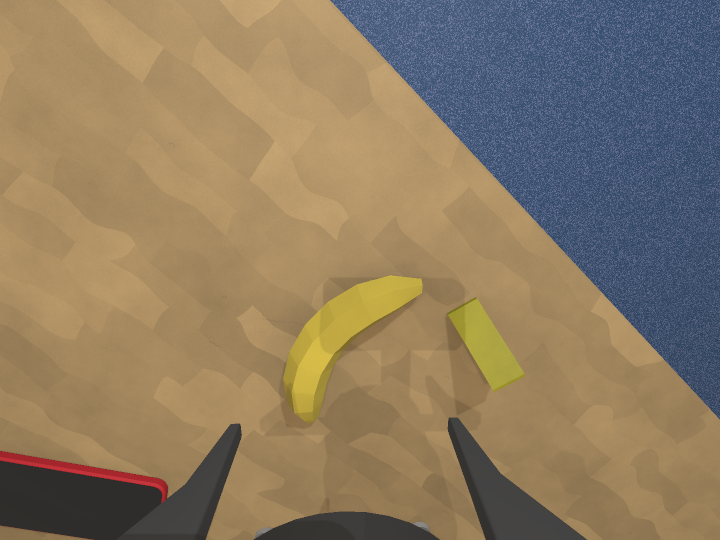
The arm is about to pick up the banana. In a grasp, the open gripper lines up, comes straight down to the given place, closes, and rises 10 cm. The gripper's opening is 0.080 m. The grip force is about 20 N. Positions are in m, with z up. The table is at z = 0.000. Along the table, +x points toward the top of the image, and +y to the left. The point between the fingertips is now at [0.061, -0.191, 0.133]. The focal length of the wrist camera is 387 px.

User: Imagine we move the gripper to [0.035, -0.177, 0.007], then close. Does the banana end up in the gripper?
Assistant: Yes.

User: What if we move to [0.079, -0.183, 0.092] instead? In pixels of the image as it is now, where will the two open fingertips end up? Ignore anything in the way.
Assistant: [242, 335] and [412, 331]

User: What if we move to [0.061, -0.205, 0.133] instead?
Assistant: [276, 428] and [482, 422]

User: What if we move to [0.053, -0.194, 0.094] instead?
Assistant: [267, 385] and [431, 381]

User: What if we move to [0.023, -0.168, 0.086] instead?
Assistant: [225, 426] and [377, 422]
